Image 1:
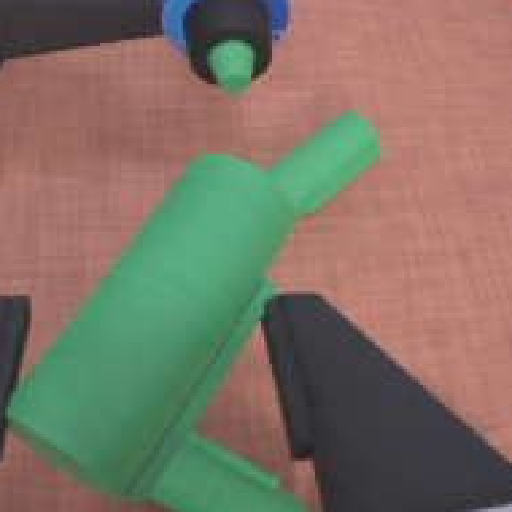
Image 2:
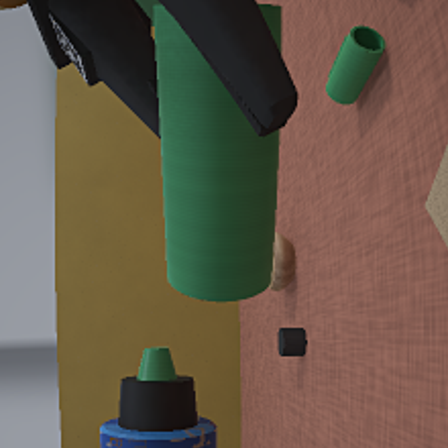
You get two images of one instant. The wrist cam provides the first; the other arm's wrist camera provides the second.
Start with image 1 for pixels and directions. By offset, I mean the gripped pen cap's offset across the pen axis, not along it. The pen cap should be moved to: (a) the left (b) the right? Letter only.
b
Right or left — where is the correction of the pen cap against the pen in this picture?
Right
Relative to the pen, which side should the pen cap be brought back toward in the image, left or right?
Right
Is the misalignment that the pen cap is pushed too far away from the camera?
Yes
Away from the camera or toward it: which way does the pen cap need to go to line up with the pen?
toward
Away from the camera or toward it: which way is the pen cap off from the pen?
away
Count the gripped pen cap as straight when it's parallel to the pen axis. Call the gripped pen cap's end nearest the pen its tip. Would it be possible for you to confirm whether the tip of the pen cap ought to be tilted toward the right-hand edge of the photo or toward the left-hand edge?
It ought to be tilted toward the left-hand edge.
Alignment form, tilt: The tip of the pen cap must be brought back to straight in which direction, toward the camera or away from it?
The tip must be brought back 8° toward the camera.
